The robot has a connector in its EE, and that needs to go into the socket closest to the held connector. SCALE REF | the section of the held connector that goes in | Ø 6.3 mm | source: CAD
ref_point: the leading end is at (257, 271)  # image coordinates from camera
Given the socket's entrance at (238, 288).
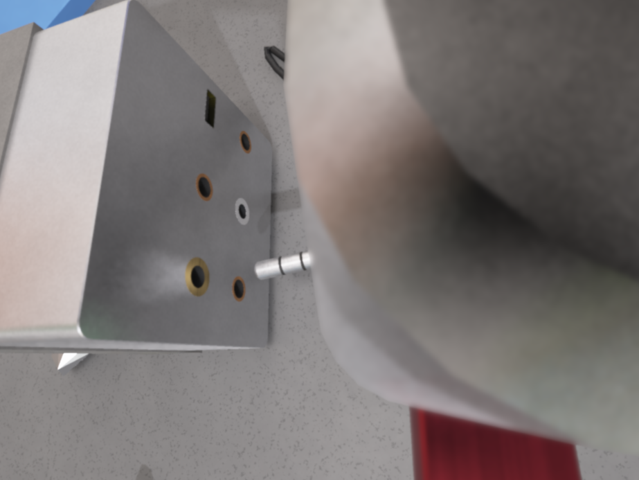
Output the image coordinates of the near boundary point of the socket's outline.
(233, 289)

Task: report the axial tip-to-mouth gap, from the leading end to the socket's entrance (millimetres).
10.8 mm

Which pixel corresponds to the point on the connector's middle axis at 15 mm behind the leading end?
(298, 262)

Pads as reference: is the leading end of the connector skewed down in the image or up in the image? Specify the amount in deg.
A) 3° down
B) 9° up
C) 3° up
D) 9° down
D

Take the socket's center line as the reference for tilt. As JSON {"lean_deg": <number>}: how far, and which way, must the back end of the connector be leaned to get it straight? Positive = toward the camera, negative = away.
{"lean_deg": 7}

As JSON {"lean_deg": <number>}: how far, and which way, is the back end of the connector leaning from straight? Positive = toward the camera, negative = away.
{"lean_deg": -7}

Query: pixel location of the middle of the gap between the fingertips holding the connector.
(380, 247)

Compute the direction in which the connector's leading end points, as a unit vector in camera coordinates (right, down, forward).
[-0.96, 0.22, 0.17]

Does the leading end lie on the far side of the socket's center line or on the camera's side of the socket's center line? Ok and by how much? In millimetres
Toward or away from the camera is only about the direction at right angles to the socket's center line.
camera's side, 5.5 mm

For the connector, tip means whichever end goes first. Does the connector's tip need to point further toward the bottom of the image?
No

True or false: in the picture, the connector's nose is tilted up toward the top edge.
False

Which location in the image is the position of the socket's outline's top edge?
(238, 279)

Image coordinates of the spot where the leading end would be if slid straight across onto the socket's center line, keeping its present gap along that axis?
(265, 286)

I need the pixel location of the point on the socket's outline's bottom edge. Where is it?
(239, 298)

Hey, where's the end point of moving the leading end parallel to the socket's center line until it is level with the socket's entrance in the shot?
(229, 274)
